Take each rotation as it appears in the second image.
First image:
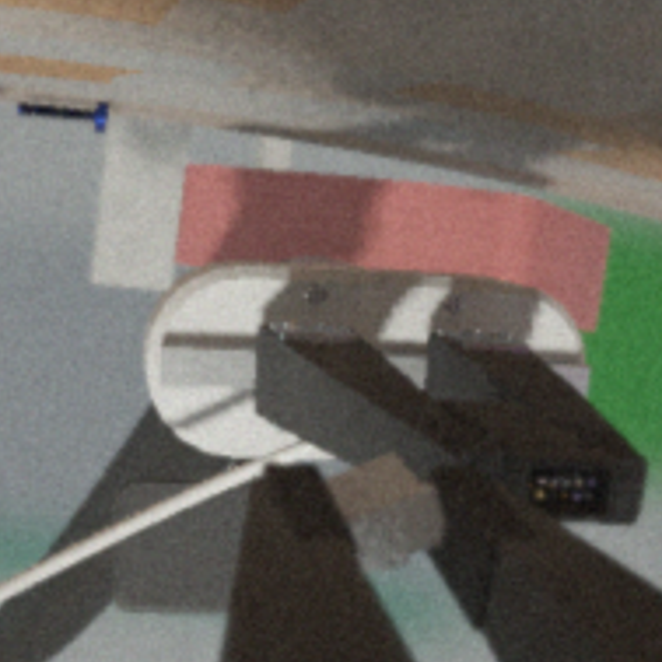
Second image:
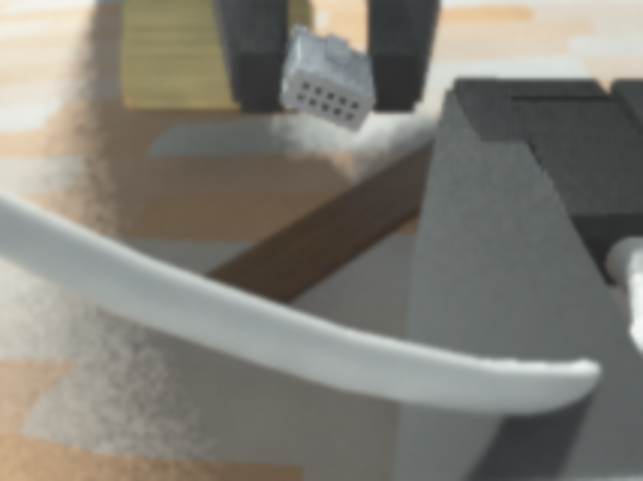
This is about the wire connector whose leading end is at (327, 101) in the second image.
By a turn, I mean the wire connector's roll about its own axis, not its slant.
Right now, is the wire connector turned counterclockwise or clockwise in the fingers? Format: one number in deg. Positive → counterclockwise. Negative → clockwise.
-23

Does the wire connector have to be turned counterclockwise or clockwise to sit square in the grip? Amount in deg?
23° counterclockwise

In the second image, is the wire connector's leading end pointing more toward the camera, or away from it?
toward
